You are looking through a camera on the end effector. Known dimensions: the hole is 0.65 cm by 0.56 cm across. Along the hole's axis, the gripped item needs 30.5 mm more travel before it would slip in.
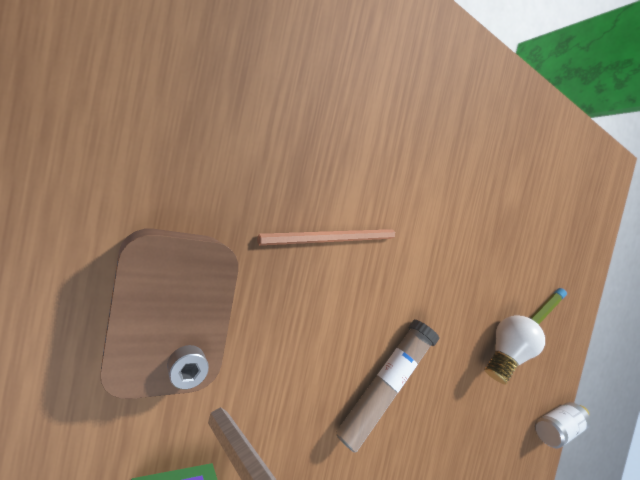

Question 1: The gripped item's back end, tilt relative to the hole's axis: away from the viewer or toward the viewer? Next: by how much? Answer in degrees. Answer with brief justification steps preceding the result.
If it were straight, the gripped item would be seen about 38° from end-on
It's seen about 36° from end-on
Its back end leans 38 - 36 = 2° toward the viewer, so its tip points away from the viewer
Final answer: 2 deg toward
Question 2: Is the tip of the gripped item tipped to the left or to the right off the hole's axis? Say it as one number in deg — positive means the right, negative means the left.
-6
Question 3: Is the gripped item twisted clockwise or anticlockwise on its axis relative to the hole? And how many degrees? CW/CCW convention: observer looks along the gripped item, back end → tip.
22 deg anticlockwise
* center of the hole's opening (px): (189, 372)
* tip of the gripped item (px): (217, 416)
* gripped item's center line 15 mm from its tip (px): (237, 447)
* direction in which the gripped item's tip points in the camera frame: [-0.58, -0.07, 0.81]
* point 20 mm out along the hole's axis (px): (200, 404)
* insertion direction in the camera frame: [-0.50, -0.15, 0.85]
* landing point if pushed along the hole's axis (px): (196, 365)
